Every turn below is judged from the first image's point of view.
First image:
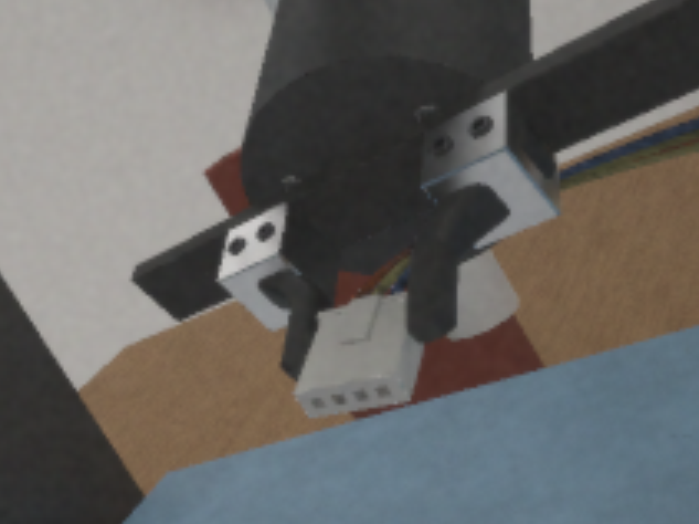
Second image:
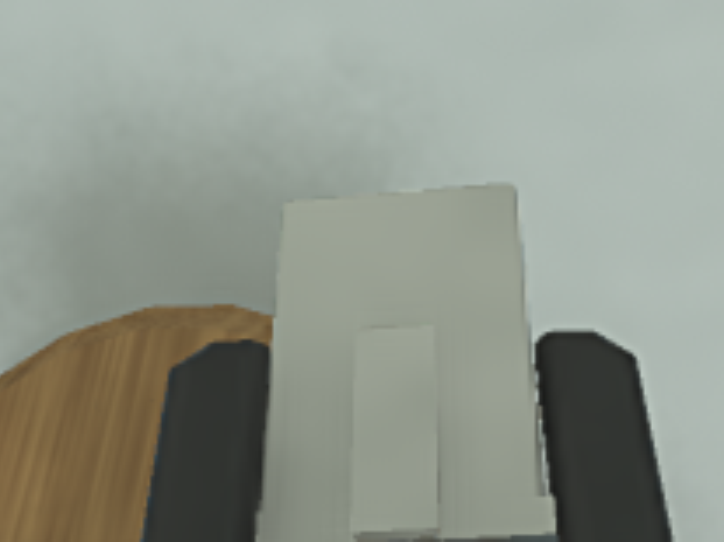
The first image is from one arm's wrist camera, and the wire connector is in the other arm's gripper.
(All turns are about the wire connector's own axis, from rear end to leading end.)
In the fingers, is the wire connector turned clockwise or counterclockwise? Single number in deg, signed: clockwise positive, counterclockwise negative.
+8
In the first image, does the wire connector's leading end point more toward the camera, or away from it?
toward
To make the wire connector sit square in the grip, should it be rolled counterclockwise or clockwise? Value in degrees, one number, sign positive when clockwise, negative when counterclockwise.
-8
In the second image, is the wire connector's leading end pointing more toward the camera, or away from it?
away
